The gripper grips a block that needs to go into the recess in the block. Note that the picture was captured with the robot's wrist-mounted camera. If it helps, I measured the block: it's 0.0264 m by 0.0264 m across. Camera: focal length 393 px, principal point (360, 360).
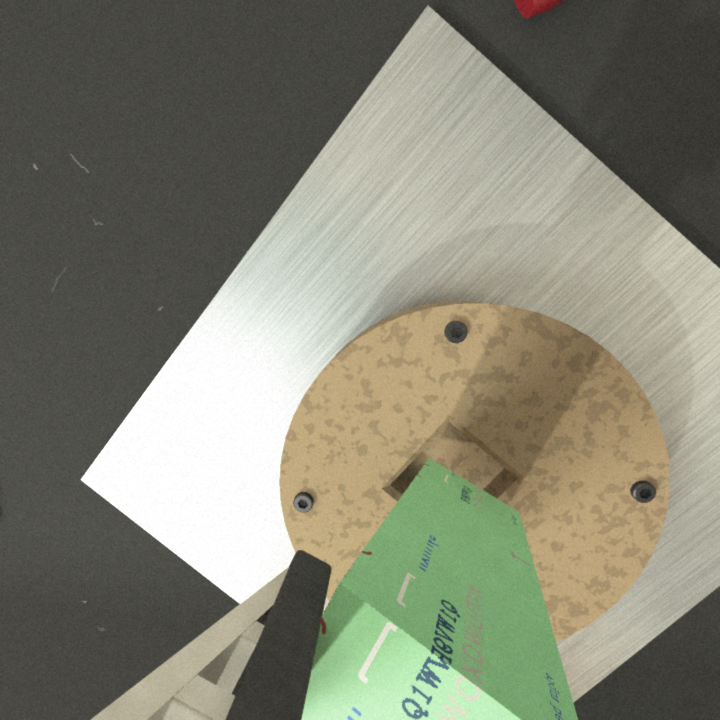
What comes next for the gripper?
Tilt the block's back end 9° right and 16° farther from the camera, pivoting on its leading end. Twist it 14° clockwise, as seen from its back end. Move the block 4.3 mm right and 3.8 mm closer to the camera. Then guide it straight in.
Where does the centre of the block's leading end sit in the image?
(449, 525)
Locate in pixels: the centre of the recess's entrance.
(453, 485)
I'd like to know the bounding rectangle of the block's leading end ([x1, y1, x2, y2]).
[385, 458, 519, 596]
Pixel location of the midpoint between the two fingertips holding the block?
(406, 667)
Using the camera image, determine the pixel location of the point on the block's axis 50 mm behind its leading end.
(422, 639)
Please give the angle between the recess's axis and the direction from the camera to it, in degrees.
28°
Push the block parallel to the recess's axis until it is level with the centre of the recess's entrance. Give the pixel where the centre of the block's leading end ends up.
(443, 499)
